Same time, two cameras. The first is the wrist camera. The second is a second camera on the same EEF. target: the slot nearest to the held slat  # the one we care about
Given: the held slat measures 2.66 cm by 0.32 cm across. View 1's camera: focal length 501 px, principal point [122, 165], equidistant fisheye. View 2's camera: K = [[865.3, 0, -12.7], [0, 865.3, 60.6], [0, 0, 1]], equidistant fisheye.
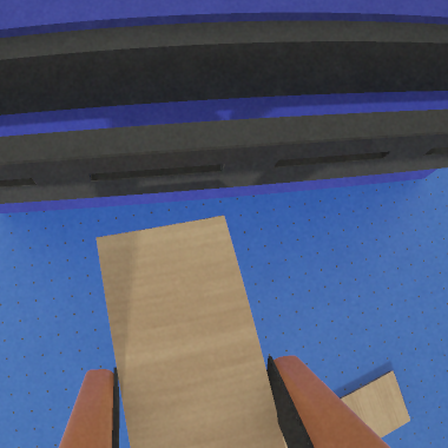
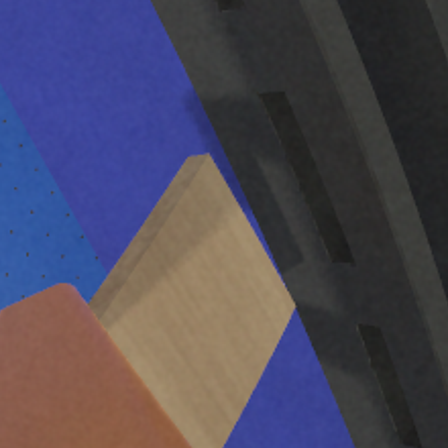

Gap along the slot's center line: 11.4 mm
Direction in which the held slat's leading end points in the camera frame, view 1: [-0.16, -0.82, 0.54]
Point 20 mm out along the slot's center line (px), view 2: [219, 281]
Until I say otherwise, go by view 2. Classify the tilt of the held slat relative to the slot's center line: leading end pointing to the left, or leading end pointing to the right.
Left
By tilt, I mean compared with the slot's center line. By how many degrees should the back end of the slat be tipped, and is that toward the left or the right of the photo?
11°, toward the left.
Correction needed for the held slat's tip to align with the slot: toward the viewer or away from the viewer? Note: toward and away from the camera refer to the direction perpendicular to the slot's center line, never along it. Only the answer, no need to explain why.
Toward
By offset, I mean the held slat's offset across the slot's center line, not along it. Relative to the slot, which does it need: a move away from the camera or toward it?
toward
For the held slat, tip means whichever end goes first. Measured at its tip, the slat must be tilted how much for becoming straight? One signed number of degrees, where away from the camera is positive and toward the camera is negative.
-6°
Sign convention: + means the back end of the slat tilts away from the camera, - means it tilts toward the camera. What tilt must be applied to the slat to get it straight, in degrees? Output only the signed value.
+6
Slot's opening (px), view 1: [157, 173]
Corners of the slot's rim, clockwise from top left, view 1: [90, 174], [224, 164], [221, 171], [91, 181]
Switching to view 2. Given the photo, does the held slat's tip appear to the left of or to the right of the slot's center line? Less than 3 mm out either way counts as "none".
none
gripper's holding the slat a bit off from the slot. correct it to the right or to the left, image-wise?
to the right
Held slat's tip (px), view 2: [246, 234]
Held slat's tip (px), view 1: [160, 229]
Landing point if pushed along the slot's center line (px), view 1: [155, 177]
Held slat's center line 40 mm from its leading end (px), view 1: [202, 424]
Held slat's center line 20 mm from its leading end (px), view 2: [175, 356]
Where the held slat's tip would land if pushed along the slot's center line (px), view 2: [295, 180]
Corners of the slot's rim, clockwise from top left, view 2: [258, 94], [283, 92], [355, 264], [330, 261]
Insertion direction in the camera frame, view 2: [0.73, -0.51, 0.45]
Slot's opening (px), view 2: [309, 182]
